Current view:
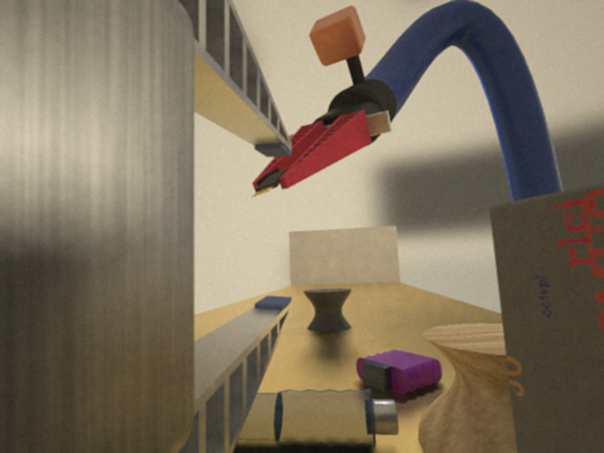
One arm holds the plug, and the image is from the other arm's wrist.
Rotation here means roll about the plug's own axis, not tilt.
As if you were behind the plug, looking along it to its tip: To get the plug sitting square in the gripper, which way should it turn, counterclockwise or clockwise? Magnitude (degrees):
9 degrees counterclockwise

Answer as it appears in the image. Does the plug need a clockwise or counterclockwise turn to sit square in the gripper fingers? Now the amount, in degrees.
9 degrees clockwise

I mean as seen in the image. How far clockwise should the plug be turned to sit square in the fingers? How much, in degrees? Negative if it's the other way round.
+9

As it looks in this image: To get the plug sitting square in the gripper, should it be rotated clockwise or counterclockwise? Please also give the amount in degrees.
9 degrees clockwise

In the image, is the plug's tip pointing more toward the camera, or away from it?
Toward
